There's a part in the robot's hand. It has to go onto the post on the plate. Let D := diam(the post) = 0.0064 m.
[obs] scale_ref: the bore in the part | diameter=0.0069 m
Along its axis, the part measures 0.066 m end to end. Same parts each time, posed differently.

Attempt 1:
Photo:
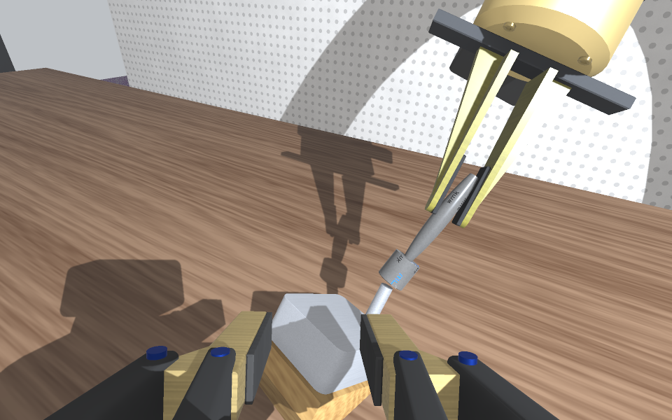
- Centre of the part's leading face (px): (389, 280)
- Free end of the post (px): (387, 286)
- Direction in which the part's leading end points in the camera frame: [-0.60, 0.79, 0.11]

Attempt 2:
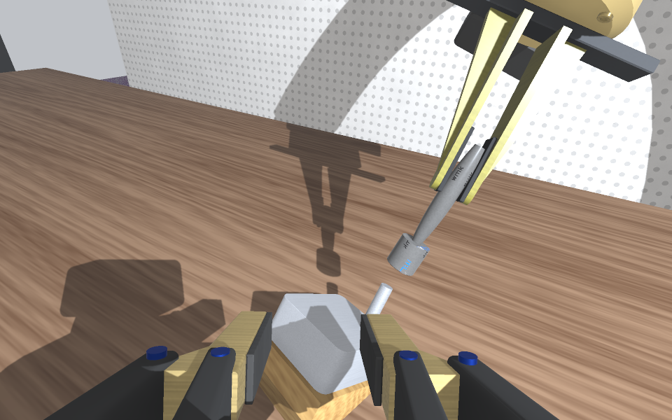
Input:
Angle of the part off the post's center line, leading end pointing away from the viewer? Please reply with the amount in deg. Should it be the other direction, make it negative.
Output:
8
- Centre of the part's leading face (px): (399, 266)
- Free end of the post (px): (387, 286)
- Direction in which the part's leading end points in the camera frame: [-0.48, 0.84, 0.26]

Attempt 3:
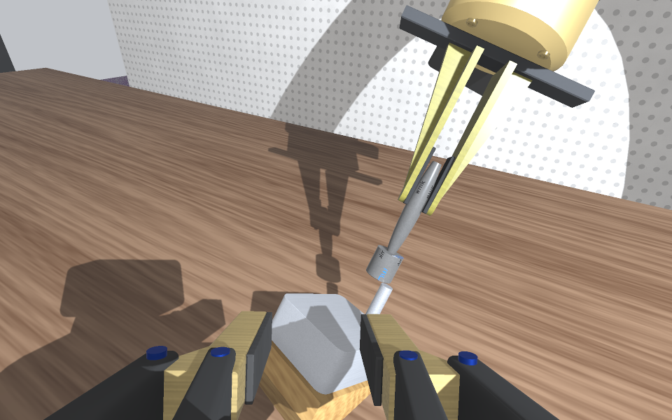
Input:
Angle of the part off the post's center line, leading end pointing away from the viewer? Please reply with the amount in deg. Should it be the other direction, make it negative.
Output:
3
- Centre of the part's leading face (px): (378, 276)
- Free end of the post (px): (387, 286)
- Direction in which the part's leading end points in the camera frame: [-0.43, 0.89, 0.16]
